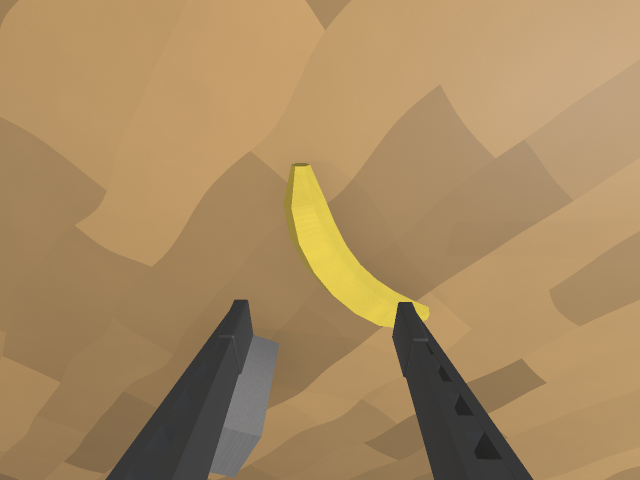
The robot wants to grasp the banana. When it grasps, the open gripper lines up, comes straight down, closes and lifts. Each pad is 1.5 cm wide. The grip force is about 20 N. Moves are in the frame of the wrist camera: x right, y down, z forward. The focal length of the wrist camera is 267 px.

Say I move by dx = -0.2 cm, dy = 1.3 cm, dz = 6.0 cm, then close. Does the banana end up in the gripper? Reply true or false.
false

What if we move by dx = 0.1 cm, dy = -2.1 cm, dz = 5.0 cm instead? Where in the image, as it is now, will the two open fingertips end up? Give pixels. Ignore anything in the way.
(275, 253) and (370, 254)

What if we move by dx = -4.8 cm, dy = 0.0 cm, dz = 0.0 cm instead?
(120, 317) and (262, 319)

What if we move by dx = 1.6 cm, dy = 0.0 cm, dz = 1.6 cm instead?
(299, 306) and (422, 308)
